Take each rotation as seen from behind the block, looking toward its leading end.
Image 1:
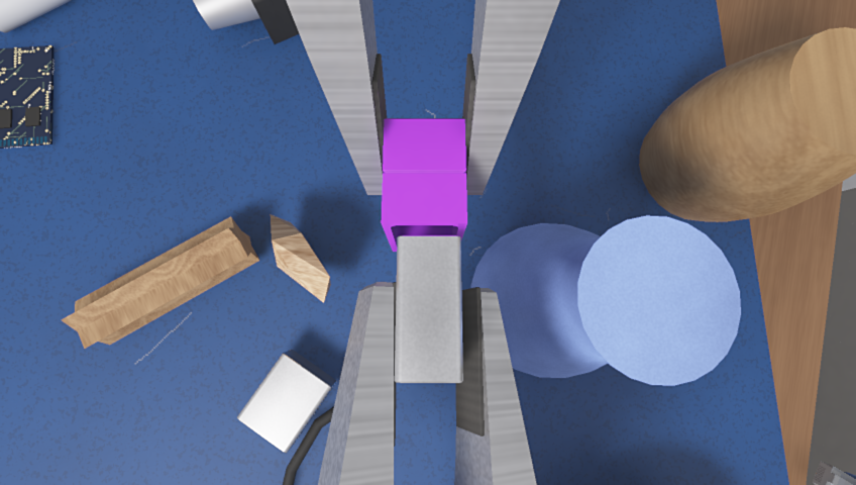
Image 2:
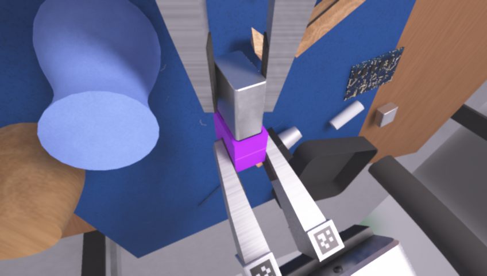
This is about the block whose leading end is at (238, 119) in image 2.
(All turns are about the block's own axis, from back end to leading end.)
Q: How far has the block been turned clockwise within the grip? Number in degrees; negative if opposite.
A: -25
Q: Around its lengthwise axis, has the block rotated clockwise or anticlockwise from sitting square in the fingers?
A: Anticlockwise
